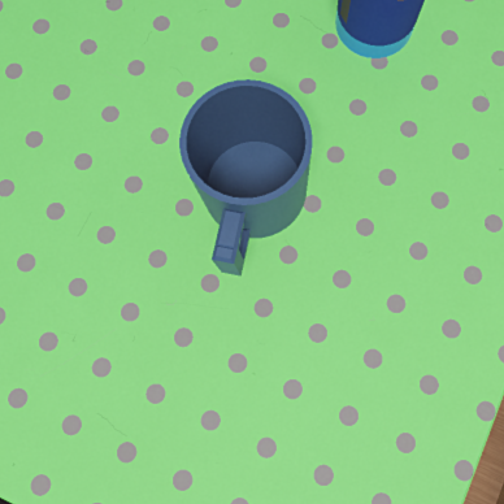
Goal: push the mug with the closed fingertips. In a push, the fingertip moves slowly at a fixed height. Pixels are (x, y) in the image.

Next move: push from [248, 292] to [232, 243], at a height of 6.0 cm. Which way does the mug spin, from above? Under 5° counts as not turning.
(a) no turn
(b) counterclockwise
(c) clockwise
c
